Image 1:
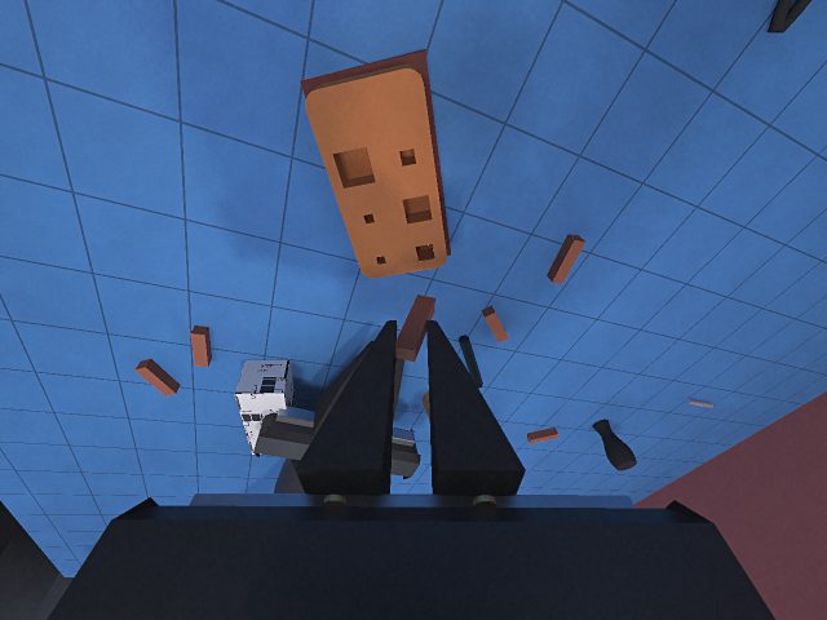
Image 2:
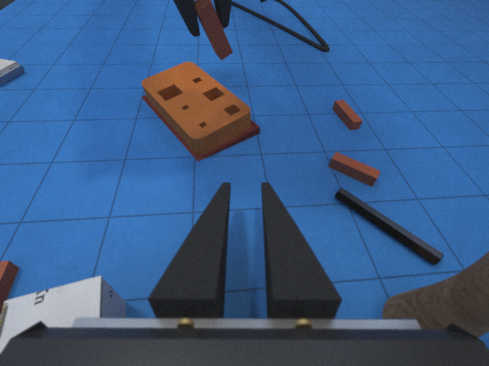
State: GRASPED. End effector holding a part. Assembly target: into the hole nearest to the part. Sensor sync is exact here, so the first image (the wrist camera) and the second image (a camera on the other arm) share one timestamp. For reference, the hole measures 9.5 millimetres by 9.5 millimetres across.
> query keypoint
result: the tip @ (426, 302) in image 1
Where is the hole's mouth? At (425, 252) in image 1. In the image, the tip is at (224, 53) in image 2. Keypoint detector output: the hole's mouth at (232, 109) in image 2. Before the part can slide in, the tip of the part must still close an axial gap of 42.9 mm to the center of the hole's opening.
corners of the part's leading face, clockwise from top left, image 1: (417, 293), (435, 297), (434, 310), (417, 307)
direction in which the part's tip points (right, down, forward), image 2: [0.31, 0.39, 0.87]
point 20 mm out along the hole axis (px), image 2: (229, 85)
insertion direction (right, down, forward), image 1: [0.00, -0.67, 0.74]
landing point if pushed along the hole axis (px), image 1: (423, 254)
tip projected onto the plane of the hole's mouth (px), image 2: (231, 110)
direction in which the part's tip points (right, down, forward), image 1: [0.31, -0.69, 0.65]

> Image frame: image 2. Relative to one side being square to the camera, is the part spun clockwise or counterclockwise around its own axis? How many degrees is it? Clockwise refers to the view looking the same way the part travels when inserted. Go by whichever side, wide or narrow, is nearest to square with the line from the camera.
Hard to tell from this view: somewhere between 5 degrees counterclockwise and 38 degrees counterclockwise. A closer look or another angle would help.

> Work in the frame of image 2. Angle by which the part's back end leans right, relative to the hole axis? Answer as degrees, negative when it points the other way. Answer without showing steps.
-16

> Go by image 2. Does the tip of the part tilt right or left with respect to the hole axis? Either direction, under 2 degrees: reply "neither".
right

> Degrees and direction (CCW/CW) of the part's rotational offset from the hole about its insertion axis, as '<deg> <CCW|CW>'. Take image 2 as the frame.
10 CW

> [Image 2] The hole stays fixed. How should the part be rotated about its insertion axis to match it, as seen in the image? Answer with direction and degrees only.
counterclockwise 10 degrees
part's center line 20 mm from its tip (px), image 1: (413, 332)
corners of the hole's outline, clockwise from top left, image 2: (223, 109), (233, 103), (241, 109), (230, 115)

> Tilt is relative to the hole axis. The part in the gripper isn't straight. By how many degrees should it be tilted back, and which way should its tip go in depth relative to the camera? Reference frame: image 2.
11°, tip toward the camera

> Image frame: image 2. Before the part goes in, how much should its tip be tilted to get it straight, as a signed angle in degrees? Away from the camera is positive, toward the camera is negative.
-11°
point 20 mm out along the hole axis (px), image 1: (426, 273)
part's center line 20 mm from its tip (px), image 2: (210, 23)

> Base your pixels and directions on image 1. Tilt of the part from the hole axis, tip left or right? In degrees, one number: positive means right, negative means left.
19

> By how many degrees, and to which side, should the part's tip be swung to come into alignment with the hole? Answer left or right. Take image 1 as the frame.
19 degrees, left
